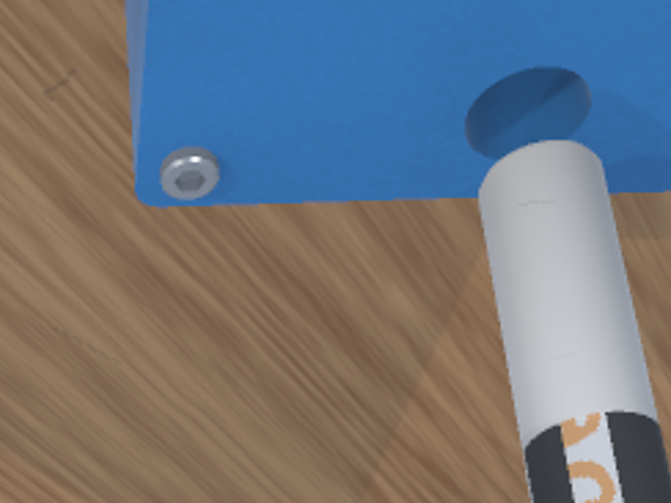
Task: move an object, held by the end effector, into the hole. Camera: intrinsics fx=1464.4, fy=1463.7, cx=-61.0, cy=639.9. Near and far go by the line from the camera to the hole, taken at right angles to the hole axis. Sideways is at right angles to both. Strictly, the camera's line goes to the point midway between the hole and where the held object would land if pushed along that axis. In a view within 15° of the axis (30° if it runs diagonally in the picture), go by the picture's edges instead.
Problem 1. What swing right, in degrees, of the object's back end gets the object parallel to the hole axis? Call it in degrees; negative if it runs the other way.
1.1
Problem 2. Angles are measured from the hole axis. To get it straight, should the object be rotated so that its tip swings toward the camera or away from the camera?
Away from the camera
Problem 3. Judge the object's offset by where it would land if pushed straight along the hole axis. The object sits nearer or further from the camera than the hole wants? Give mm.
Nearer, 2 mm.
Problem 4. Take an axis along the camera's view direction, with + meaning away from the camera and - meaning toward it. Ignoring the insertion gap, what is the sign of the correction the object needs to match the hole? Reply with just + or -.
+
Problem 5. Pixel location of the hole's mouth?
(527, 115)
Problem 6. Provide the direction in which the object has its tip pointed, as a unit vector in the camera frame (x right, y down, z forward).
[0.00, -0.92, 0.39]
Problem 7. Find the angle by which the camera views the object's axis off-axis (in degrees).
53.0
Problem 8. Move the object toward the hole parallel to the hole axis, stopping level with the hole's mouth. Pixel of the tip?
(521, 105)
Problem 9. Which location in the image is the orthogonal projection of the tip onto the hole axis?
(543, 186)
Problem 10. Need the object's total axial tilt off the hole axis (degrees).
4.9
